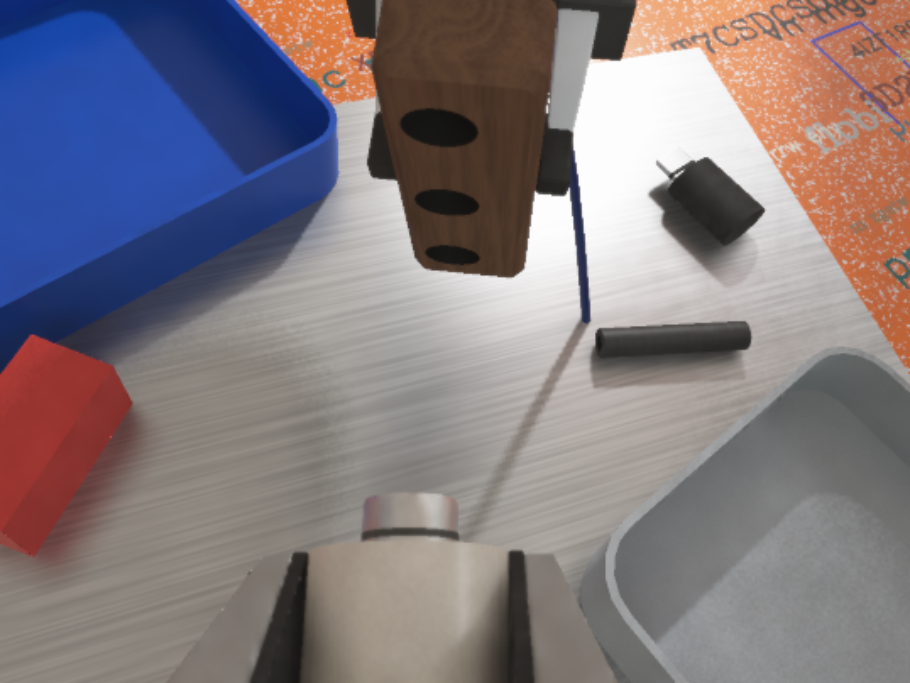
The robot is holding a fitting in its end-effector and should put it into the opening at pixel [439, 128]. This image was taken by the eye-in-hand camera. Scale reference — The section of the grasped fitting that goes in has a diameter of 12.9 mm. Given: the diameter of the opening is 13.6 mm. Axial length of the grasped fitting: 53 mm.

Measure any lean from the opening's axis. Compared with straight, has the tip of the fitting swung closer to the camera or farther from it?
farther

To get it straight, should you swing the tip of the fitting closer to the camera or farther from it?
closer

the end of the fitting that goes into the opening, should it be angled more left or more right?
right

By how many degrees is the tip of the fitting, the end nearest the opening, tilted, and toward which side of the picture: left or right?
5.9° to the left

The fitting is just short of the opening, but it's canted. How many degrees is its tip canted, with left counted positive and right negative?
+5.9°

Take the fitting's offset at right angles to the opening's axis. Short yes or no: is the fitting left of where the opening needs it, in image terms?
No

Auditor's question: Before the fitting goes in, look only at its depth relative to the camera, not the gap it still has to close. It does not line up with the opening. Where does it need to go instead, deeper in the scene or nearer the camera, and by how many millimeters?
Deeper in the scene, 12.1 mm
